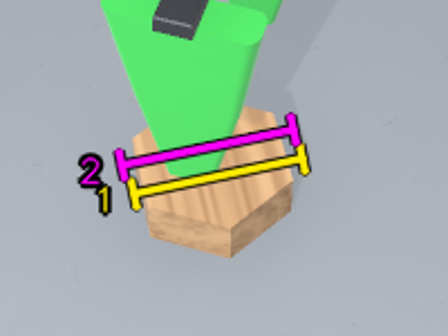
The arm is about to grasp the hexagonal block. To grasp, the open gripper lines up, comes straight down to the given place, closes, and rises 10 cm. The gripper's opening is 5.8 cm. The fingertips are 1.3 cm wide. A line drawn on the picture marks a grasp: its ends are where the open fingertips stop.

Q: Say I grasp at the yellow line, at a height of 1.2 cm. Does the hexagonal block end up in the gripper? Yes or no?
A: Yes
